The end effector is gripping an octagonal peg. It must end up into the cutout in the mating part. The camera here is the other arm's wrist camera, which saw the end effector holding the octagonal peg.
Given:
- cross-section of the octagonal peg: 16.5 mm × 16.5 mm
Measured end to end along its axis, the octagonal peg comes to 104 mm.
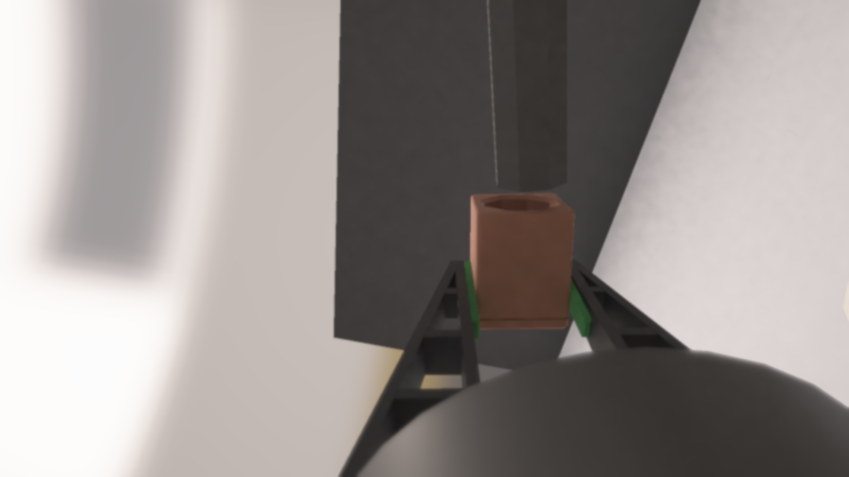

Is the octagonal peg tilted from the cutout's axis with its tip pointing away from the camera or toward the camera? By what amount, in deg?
away, 7 deg
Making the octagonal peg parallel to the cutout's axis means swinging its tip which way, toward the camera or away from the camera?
toward
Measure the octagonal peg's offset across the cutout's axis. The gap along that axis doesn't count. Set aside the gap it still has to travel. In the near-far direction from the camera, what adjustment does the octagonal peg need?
Move it farther from the camera.
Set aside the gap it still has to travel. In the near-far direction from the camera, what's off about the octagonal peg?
It's too near the camera.
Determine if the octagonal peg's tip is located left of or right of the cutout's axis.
right
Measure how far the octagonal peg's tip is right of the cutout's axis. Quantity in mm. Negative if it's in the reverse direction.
2.7
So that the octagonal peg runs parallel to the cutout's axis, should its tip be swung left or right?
left
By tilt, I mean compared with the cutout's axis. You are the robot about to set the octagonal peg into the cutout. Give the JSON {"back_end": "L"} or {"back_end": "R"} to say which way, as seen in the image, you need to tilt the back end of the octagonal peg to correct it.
{"back_end": "R"}
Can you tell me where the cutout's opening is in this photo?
(519, 202)
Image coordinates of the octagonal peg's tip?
(530, 181)
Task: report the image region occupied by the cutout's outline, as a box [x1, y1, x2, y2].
[484, 195, 554, 209]
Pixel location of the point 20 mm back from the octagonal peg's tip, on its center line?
(528, 98)
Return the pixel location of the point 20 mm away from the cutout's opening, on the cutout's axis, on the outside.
(521, 122)
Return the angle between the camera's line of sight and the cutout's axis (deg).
78 deg
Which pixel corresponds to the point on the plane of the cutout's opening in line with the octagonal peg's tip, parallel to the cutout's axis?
(529, 206)
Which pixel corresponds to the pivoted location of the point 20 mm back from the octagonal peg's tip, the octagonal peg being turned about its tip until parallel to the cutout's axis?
(533, 97)
